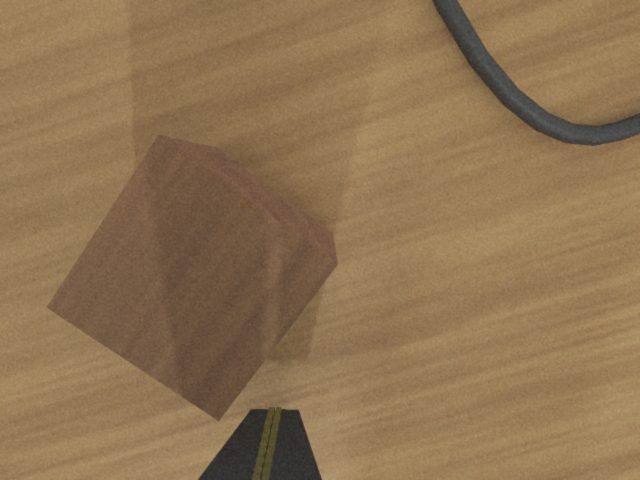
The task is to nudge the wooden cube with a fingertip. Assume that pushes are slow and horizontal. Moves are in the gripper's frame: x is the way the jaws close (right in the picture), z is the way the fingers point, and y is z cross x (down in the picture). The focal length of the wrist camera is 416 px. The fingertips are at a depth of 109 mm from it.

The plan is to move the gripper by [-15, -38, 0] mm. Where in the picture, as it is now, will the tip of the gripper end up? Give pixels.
[211, 296]

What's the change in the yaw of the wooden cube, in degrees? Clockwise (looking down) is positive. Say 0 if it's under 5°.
18
